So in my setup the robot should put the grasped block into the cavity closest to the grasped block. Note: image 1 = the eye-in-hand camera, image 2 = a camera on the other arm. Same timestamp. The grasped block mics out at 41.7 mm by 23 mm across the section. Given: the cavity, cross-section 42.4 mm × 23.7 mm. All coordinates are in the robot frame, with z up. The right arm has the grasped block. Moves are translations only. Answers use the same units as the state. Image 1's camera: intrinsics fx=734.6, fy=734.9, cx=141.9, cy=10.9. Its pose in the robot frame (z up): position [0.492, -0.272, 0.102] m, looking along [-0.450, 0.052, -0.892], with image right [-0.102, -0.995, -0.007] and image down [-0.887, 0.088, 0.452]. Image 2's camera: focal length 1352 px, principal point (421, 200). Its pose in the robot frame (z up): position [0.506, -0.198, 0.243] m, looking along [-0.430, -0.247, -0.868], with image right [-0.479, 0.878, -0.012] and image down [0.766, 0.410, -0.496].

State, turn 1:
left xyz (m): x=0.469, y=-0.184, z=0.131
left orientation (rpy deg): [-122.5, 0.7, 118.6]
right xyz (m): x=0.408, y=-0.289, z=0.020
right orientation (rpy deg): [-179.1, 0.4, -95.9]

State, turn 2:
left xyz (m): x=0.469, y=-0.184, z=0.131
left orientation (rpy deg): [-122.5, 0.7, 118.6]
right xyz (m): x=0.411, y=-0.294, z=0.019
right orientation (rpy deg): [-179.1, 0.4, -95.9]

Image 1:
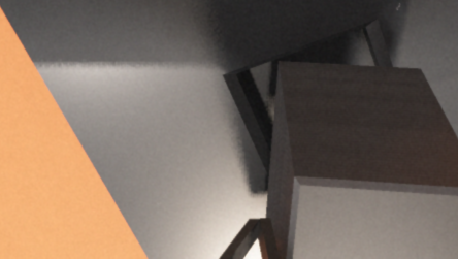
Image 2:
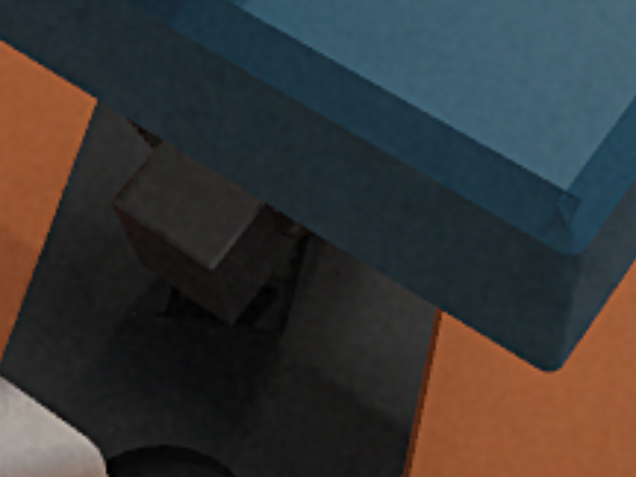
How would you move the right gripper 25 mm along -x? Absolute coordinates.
x=0.386, y=-0.294, z=0.019
